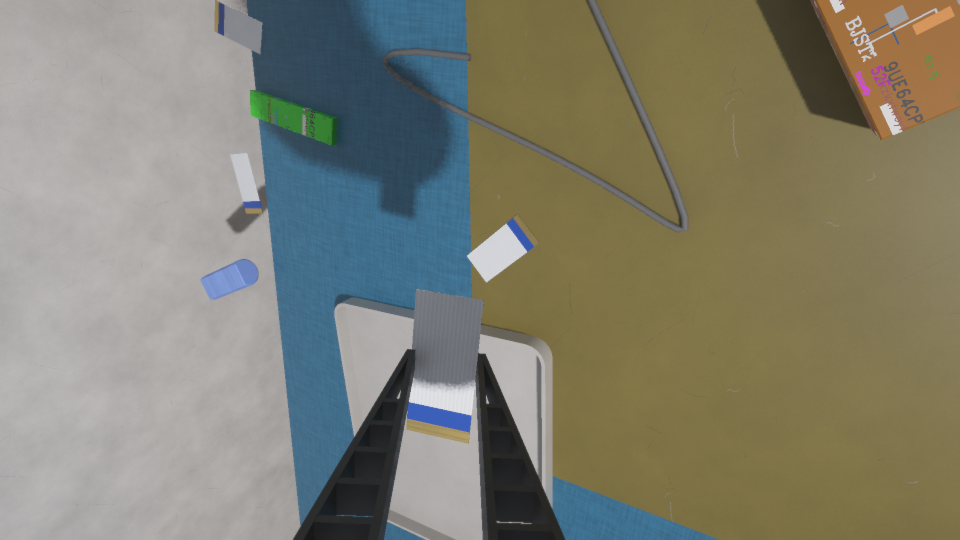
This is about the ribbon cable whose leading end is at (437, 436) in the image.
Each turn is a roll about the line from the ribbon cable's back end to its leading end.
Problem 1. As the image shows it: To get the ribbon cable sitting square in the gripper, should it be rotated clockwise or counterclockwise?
counterclockwise
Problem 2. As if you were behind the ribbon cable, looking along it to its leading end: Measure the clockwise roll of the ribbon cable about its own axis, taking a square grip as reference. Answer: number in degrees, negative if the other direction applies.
15
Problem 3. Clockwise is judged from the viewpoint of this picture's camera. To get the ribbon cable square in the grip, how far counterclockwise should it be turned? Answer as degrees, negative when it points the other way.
15
